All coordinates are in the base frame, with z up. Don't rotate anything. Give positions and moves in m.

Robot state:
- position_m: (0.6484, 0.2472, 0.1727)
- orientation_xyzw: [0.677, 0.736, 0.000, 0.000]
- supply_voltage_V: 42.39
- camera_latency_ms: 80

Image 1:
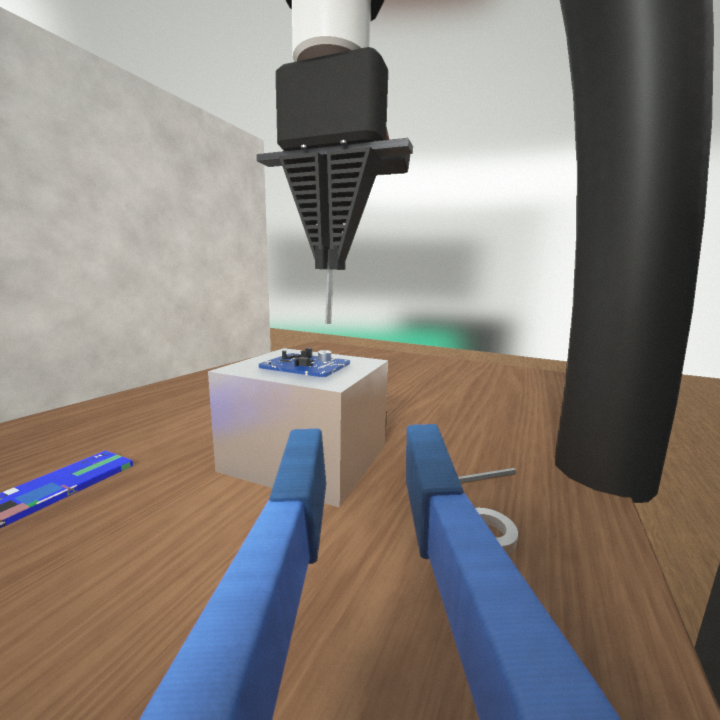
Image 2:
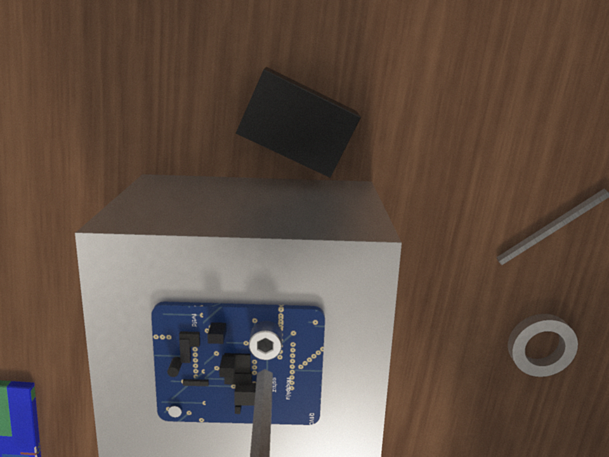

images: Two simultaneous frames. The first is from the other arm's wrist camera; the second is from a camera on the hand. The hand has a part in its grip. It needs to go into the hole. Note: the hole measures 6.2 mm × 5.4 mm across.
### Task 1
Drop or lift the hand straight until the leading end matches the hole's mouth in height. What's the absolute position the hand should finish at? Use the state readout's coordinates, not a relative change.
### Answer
(0.6484, 0.2472, 0.1477)

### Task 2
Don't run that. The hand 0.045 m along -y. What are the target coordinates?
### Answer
(0.6484, 0.2022, 0.1727)
